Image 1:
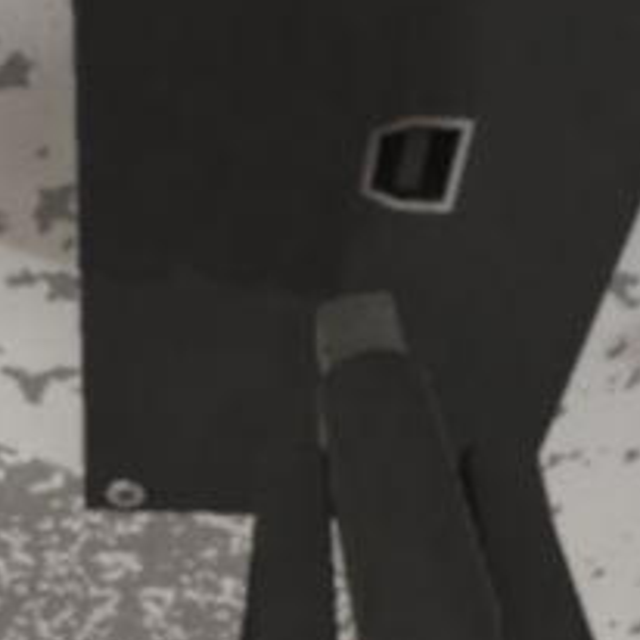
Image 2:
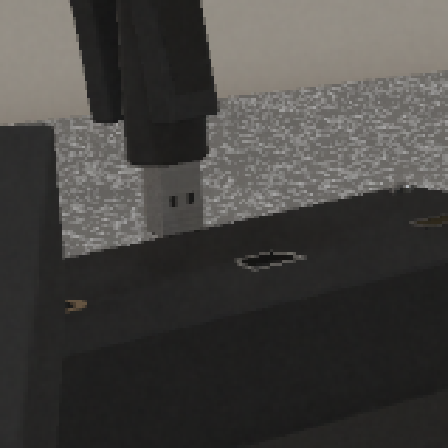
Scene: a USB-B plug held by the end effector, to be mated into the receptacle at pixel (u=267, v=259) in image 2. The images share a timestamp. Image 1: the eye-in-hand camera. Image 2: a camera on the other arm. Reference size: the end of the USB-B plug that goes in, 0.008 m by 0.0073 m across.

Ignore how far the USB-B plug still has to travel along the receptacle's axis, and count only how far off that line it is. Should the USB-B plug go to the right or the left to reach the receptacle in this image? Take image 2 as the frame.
The right
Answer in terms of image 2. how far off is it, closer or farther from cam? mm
closer, 3 mm
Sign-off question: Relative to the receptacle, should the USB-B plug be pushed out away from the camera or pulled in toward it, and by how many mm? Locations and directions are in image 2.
Out away from the camera, 3 mm
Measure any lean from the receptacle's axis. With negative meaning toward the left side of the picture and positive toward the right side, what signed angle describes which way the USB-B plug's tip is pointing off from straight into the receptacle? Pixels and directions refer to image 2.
-3°
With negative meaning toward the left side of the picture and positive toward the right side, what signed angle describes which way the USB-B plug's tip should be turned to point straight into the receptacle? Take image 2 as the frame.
+3°
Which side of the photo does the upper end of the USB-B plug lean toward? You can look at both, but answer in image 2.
The right.
